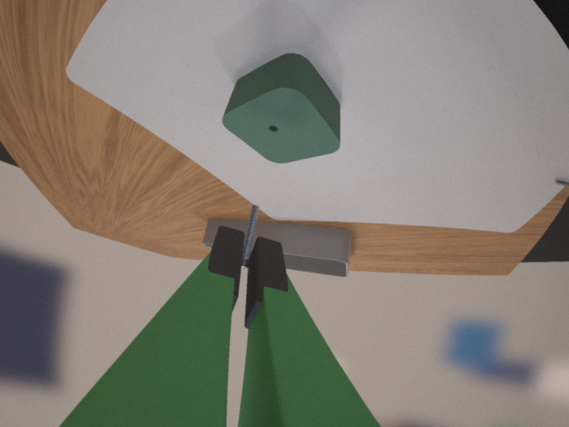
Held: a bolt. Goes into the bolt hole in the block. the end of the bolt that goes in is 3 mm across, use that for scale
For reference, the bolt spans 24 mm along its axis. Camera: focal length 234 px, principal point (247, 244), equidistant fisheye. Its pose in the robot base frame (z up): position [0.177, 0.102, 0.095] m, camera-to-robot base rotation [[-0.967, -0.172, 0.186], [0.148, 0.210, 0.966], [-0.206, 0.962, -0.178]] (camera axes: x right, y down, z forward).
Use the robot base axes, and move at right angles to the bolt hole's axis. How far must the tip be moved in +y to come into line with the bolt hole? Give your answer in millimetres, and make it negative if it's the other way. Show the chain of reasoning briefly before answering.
Move right ≈ 0.3 mm, along [-0.98, 0.19, 0.00]
Move away from the camera ≈ 0.3 mm, along [0.19, 0.98, 0.00]
y: 0.3 × 0.19 + 0.3 × 0.98 = 0.4 mm
Final answer: 0.4

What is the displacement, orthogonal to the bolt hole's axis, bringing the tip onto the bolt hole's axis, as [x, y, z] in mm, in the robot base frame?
[-0.3, 0.3, 0.0]

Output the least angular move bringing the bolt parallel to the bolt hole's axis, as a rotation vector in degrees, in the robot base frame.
[0, 0, 0]

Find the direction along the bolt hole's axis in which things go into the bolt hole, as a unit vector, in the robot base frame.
[0.00, 0.00, -1.00]

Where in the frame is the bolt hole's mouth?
(273, 129)

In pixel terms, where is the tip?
(255, 206)

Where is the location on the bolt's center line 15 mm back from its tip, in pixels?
(247, 243)

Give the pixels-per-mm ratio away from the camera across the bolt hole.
1.4

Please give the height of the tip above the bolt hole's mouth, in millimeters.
38.5

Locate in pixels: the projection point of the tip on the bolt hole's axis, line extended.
(256, 206)

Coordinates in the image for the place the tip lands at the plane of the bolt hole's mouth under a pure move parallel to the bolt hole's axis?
(272, 128)

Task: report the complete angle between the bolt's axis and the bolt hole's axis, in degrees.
0
